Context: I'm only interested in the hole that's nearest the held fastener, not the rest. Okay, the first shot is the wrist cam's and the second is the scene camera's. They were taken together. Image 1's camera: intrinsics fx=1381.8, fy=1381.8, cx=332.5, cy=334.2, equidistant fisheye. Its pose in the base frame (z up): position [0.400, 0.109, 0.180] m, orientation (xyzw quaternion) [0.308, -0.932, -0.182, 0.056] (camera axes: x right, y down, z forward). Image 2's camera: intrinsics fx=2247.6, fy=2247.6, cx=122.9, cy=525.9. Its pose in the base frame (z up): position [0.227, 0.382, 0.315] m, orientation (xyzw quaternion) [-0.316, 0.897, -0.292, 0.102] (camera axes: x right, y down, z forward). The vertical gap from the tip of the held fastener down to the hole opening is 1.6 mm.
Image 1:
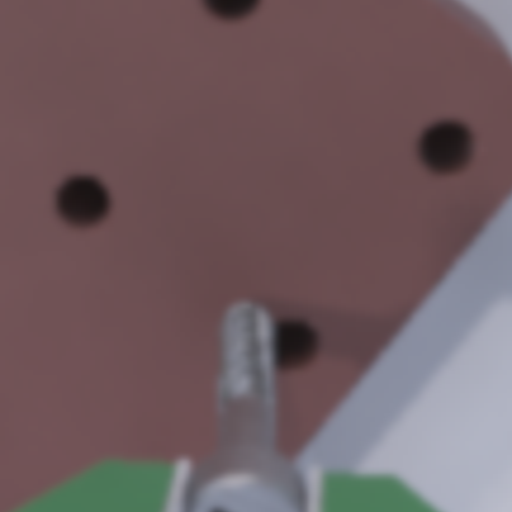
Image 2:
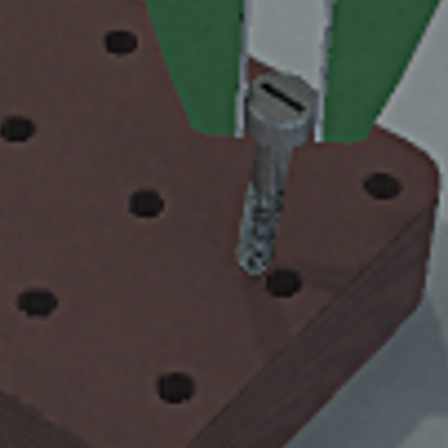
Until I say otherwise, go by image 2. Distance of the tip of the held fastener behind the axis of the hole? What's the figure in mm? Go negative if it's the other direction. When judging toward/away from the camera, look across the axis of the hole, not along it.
3.0
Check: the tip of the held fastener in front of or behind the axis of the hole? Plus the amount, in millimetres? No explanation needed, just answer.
Behind, 3.0 mm
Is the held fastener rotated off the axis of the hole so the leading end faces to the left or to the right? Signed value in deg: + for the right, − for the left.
-3.7
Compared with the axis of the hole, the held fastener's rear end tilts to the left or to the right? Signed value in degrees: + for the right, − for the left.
3.7
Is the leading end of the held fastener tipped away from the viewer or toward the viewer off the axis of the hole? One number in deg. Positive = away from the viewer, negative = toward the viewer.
4.9
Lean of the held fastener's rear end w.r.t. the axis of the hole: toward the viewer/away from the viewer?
Toward
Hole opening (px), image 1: (292, 346)
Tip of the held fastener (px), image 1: (246, 325)
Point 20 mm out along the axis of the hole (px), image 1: (285, 419)
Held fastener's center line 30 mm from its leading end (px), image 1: (246, 464)
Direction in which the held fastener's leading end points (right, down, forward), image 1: [-0.05, -0.45, 0.89]
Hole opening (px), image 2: (283, 282)
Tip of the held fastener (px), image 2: (253, 260)
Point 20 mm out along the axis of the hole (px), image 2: (290, 199)
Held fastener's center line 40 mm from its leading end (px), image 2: (281, 102)
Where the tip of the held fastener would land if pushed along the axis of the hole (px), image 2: (253, 267)
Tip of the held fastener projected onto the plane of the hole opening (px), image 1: (247, 320)
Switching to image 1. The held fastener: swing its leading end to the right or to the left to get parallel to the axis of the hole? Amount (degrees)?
Right, 4.1 degrees
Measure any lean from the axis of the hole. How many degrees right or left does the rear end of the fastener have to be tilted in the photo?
4.1° left.
